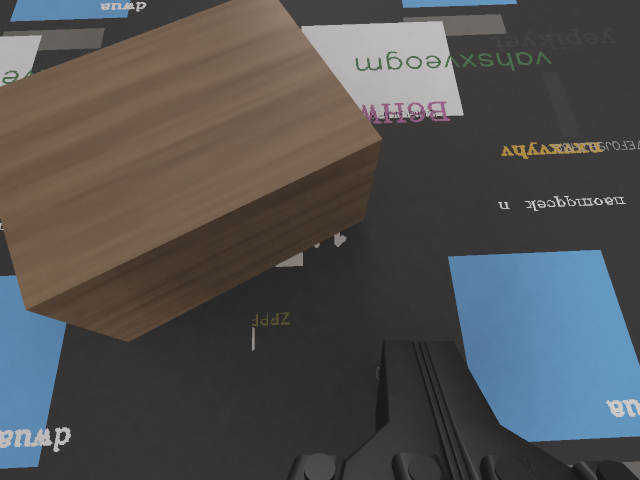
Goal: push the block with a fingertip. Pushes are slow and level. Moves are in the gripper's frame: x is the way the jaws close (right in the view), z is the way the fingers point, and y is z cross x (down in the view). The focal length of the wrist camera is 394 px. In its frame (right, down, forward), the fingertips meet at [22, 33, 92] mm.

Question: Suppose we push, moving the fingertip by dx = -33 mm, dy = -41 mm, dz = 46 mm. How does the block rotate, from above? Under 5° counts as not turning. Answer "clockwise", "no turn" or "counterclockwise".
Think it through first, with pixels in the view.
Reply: The push goes from [412, 380] to [285, 154].
In the view, it goes mostly up.
The center of mass is at [196, 168]. Projected to the push's height, it's at [205, 185].
The push's line passes right of the center of mass.
Pushing up, right of the center of mass, turns it counterclockwise.
Answer: counterclockwise

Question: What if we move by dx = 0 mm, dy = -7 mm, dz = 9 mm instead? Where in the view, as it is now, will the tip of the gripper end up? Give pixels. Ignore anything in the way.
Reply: [408, 330]

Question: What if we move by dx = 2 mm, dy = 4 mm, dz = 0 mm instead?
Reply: [417, 392]
